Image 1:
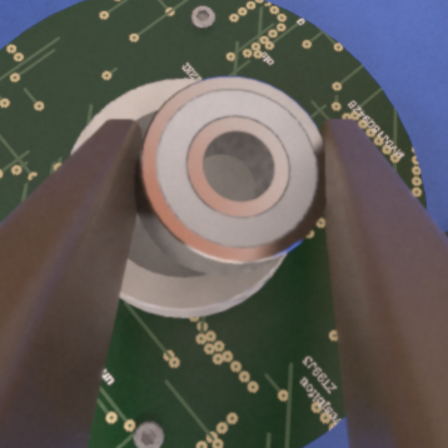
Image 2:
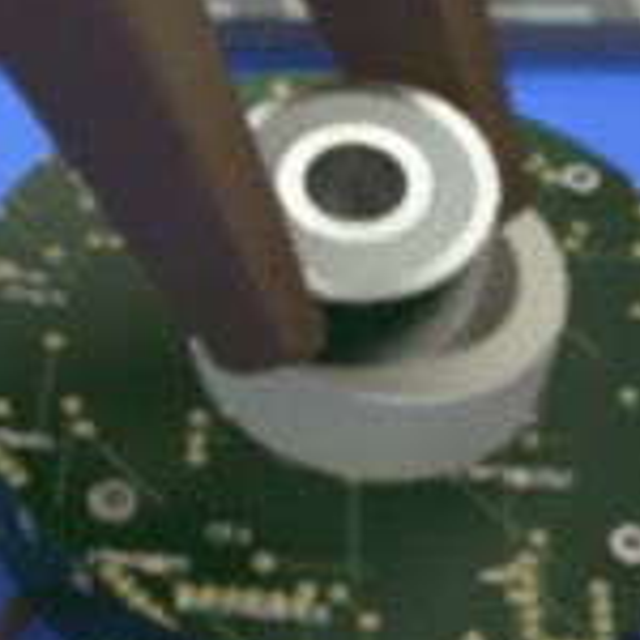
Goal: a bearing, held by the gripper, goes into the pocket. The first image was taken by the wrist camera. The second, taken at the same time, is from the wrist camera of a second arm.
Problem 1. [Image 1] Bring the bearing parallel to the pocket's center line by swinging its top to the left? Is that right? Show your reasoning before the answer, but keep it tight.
Lower end at (222, 186)
10 mm back along its center line: (236, 169)
If it were straight, that would be at (224, 169)
The difference has a component of 12.0 px to the right
At about 6.62 px/mm, that's 12.0 / 6.62 = 1.8 mm
Its top leans asin(1.8 / 10) = 10° that way, so its lower end points to the left
=> Yes

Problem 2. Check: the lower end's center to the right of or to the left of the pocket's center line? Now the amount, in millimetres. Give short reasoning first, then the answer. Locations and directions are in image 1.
Lower end at (222, 186), pocket at (185, 188)
Gap along the axis ≈ 4.2 mm
Pushed straight in, it lands at (221, 193)
Its miss has a component of 36.7 px to the right
Scale that way ≈ 5.91 px/mm
Offset = 36.7 / 5.91 = 6.2 mm
=> 6.2 mm right

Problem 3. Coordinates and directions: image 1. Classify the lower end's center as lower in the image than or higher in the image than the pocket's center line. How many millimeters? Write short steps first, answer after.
Lower end at (222, 186), pocket at (185, 188)
Gap along the axis ≈ 4.2 mm
Pushed straight in, it lands at (221, 193)
Its miss has a component of 3.6 px toward the bottom of the picture
Scale that way ≈ 5.7 px/mm
Offset = 3.6 / 5.7 = 0.6 mm
=> 0.6 mm lower
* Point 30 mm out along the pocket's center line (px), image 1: (179, 128)
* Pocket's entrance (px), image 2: (387, 259)
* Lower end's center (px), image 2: (351, 254)
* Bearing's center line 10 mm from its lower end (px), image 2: (355, 194)
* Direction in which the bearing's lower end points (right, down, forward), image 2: [0.07, 0.65, 0.76]
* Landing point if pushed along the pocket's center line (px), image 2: (346, 282)
